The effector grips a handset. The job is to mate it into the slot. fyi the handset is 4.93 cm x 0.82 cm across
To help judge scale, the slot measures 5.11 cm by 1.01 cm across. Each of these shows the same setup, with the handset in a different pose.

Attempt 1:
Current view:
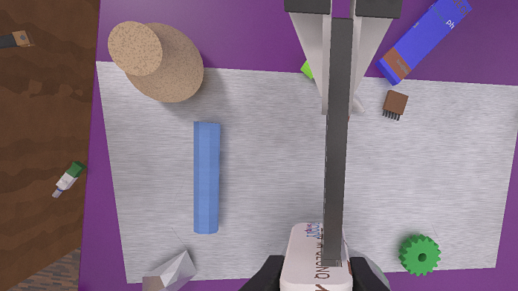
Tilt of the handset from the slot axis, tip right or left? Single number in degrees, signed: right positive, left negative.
0
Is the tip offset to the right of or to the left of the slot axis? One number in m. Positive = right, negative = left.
0.0000
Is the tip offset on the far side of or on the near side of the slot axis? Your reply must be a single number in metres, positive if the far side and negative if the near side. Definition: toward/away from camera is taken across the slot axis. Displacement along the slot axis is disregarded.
0.0000

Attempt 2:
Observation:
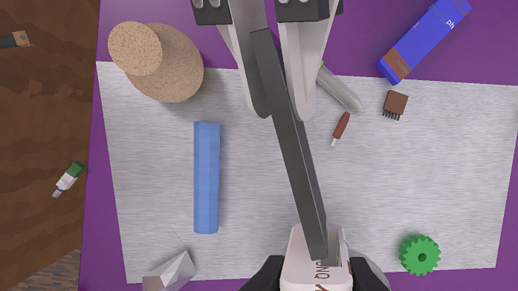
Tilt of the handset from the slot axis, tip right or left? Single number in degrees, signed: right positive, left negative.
+15
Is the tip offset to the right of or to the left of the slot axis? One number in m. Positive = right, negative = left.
-0.0052
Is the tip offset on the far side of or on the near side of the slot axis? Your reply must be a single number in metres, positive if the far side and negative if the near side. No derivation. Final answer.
+0.0035

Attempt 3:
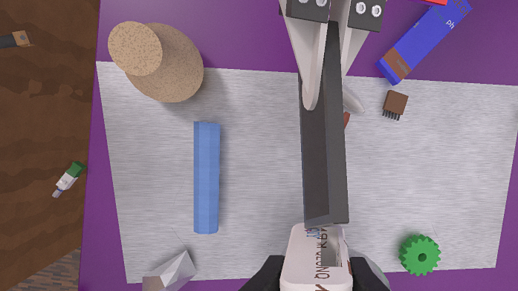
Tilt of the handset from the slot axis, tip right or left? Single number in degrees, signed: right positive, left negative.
+5
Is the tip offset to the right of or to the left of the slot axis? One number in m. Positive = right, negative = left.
-0.0036
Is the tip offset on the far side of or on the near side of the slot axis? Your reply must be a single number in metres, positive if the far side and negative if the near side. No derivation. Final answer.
+0.0009

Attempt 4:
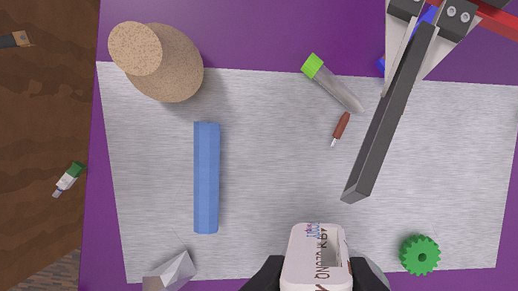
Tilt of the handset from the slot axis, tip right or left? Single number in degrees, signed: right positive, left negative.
-18
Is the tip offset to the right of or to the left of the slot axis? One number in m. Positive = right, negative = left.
+0.0111
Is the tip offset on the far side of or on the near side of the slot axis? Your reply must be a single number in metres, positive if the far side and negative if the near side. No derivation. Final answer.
+0.0195

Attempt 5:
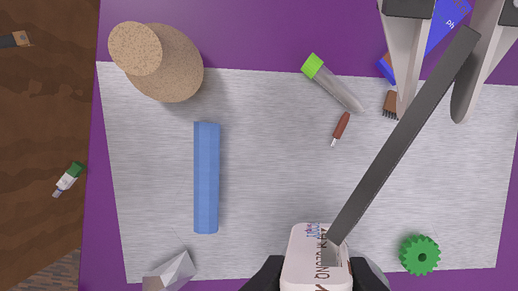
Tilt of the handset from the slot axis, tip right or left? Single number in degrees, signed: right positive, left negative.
-29
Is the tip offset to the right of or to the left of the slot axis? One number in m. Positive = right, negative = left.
+0.0060
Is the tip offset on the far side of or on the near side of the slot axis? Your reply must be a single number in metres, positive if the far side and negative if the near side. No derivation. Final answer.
-0.0037

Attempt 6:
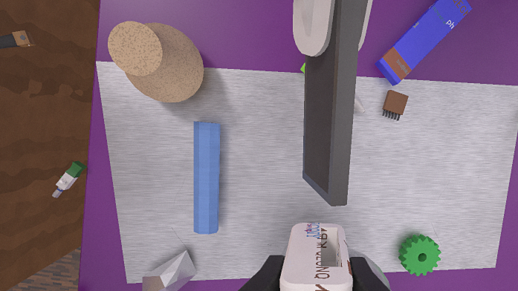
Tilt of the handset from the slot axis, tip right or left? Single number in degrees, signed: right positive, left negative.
-1
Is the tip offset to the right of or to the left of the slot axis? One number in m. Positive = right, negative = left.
-0.0054
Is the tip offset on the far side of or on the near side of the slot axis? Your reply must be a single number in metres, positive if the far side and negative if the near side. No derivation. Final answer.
+0.0065

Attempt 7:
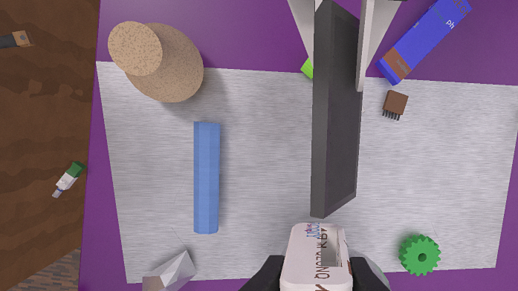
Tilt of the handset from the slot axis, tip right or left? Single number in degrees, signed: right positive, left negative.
0
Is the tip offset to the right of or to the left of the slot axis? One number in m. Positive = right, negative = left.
+0.0019
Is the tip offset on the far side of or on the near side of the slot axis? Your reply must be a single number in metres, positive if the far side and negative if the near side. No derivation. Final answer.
+0.0226
